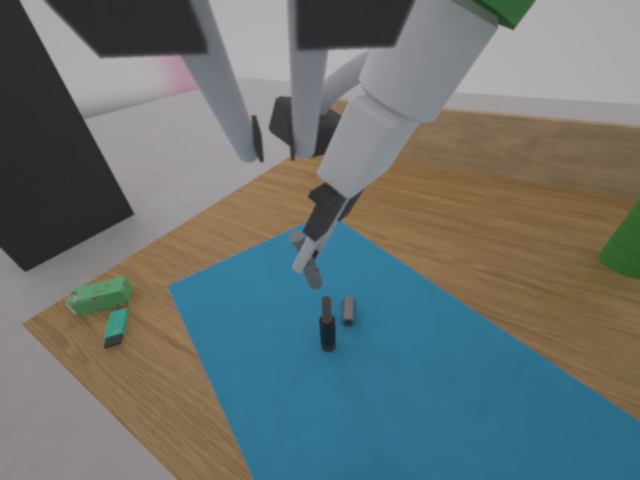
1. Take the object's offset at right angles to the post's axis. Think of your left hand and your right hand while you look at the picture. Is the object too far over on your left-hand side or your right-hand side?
It's too far over on the left-hand side.
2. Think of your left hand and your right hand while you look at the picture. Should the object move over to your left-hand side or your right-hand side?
It should move over to the right-hand side.
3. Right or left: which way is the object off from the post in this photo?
It's off to the left.
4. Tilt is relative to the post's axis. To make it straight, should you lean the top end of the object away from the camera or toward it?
away
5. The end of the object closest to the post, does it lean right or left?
It leans right.
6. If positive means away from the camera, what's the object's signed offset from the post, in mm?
+20.7 mm
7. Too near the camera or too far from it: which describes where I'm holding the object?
Too far from it.
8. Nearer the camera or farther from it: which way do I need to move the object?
Nearer the camera.
